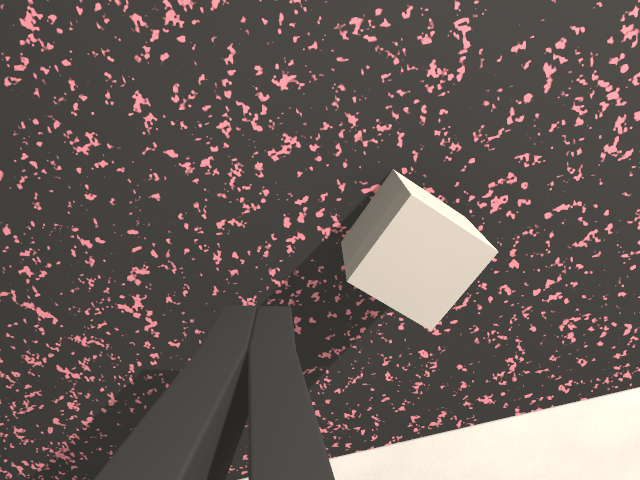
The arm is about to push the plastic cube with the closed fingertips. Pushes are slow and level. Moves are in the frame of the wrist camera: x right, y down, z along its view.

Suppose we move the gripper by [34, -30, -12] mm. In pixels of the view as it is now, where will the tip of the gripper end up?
[383, 228]

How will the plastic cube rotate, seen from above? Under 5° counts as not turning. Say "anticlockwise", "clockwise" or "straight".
clockwise

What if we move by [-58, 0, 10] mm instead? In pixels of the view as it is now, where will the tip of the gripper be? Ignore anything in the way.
[72, 330]
